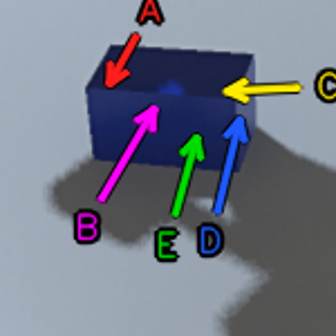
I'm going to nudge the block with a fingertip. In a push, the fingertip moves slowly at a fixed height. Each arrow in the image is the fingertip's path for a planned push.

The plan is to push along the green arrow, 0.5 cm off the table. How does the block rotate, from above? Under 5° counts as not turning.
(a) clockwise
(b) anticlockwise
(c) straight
b

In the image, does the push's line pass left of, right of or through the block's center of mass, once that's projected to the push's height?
Right of it

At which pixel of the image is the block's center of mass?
(173, 107)

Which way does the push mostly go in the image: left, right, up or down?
up

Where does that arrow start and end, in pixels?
From (175, 214) to (196, 137)
